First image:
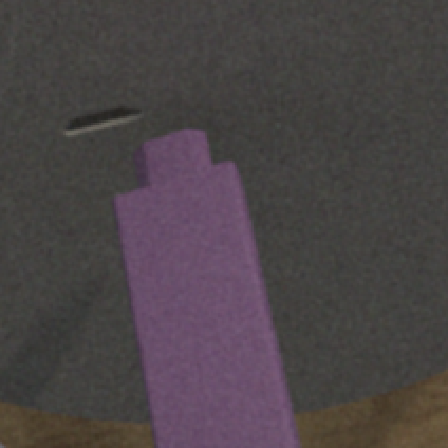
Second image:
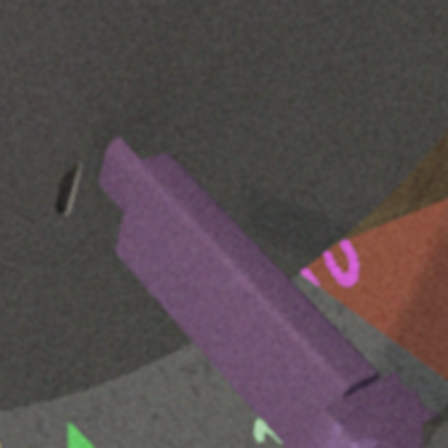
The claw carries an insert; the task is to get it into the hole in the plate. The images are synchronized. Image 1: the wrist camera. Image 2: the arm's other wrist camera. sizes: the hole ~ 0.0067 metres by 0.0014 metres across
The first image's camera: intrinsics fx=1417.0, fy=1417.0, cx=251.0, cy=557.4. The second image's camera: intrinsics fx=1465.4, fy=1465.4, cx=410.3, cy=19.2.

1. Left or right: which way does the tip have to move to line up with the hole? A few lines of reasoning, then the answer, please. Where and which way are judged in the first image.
Tip at [167, 139], hole at [102, 119]
Gap along the axis ≈ 2.3 mm
Pushed straight in, it lands at [165, 116]
Its miss has a component of 63.3 px right
Scale that way ≈ 12.27 px/mm
Offset = 63.3 / 12.27 = 5.2 mm
So: Left
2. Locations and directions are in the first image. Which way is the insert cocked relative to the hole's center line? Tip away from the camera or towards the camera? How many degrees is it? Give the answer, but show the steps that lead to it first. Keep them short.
If it were straight, the insert would be seen about 51° from end-on
It's seen about 50° from end-on
Its rear end leans 51 - 50 = 1° towards the camera, so its tip points away from the camera
So: Away, 1°
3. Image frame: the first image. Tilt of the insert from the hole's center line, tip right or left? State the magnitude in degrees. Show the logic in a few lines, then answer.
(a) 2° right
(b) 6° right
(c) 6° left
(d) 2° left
Tip at [167, 139]
20 mm back along its center line: [208, 347]
If it were straight, that would be at [180, 352]
The difference has a component of 28.0 px right
At about 13.21 px/mm, that's 28.0 / 13.21 = 2.1 mm
Its rear end leans asin(2.1 / 20) = 6° that way, so its tip points left
So: c
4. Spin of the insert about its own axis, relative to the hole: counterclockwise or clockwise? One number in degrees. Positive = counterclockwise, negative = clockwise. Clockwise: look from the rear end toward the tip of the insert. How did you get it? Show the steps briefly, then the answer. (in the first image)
Across its tip, its midline runs from [132, 150] to [202, 127]
Matched to the hole, that would run from [132, 150] to [201, 127]
So it's rolled about 1° clockwise
So: -1
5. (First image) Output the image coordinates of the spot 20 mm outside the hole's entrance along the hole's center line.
[110, 329]
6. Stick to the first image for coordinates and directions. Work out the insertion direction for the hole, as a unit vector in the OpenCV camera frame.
[-0.07, -0.92, 0.39]
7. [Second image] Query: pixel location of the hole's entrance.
[67, 191]
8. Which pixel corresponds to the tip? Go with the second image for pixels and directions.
[107, 164]
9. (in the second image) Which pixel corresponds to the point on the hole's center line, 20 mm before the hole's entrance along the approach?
[192, 364]
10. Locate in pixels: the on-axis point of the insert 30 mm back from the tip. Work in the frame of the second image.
[330, 409]
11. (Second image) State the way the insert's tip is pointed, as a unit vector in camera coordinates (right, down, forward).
[-0.65, -0.55, 0.52]
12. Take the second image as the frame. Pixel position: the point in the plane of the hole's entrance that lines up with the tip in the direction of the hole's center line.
[93, 146]
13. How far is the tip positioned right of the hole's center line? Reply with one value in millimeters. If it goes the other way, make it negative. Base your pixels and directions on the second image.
3.9
